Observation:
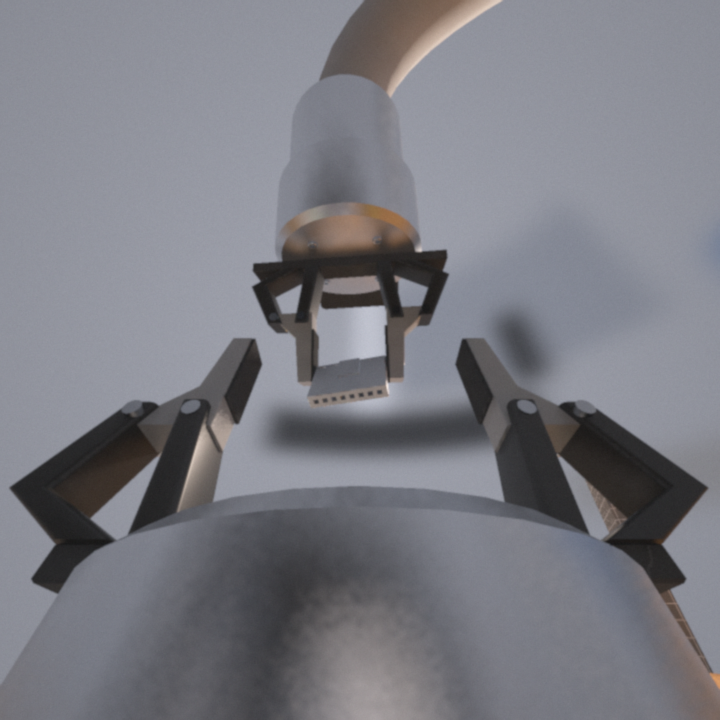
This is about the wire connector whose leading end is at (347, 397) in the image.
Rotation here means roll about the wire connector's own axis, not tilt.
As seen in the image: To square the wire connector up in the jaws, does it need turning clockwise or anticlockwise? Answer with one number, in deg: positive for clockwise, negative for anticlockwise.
7.8
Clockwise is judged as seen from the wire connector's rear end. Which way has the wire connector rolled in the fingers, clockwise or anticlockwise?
Clockwise
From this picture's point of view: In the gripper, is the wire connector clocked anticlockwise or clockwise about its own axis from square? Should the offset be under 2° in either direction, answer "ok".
Anticlockwise
